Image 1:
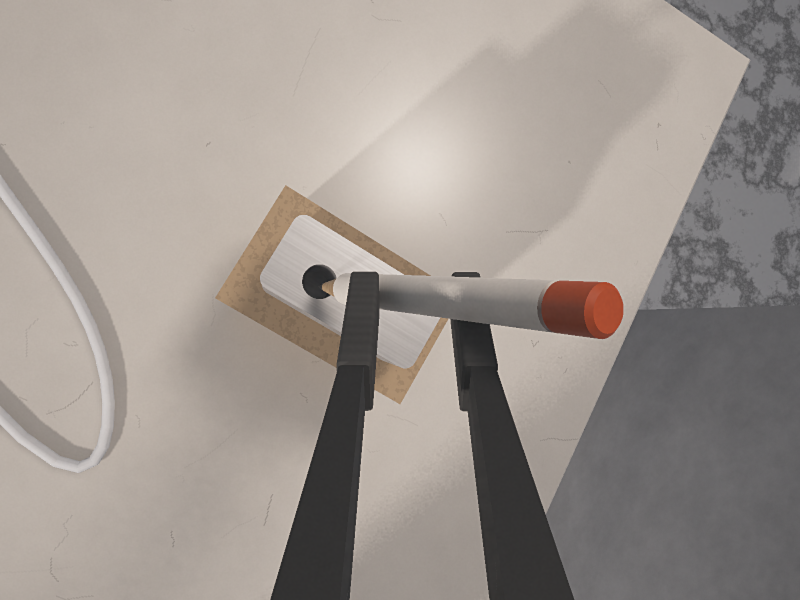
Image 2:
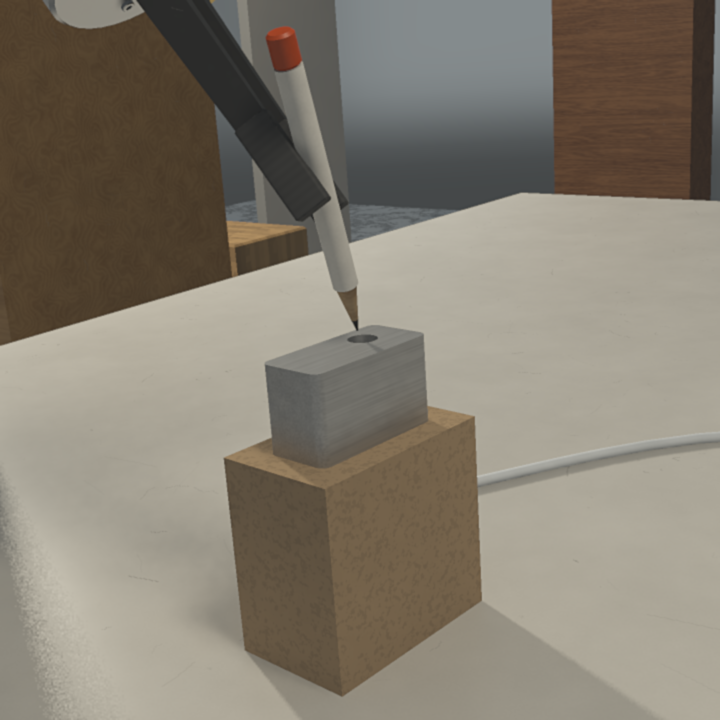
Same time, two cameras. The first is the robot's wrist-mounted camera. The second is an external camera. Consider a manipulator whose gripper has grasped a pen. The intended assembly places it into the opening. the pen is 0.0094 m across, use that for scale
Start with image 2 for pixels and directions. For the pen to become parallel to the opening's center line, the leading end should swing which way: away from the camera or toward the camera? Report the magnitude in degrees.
Toward, 18.5°
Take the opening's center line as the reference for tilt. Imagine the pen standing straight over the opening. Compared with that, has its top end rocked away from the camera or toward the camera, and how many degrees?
Toward the camera, 18.5 degrees.
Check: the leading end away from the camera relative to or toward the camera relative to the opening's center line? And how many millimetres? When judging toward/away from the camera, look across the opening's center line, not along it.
Away, 1 mm
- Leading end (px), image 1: (319,286)
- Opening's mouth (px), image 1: (319,281)
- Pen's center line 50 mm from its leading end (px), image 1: (401,293)
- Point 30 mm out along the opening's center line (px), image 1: (327,275)
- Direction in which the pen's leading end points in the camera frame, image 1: [-0.53, -0.06, 0.85]
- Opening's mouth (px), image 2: (362,338)
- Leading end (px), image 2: (357,330)
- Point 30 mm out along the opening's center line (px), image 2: (357,258)
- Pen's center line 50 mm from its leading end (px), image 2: (326,211)
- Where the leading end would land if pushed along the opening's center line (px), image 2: (358,338)
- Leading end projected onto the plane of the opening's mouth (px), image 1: (318,287)
